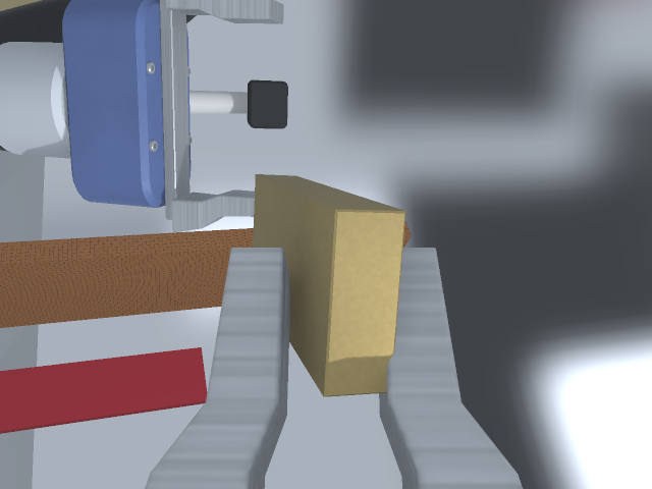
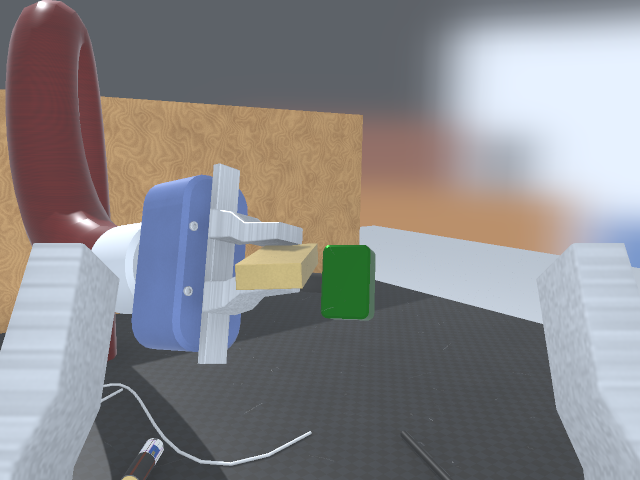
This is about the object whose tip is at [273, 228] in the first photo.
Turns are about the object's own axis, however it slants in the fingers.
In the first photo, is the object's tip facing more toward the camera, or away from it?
Away
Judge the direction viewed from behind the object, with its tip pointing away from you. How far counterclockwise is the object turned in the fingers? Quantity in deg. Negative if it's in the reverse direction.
-4
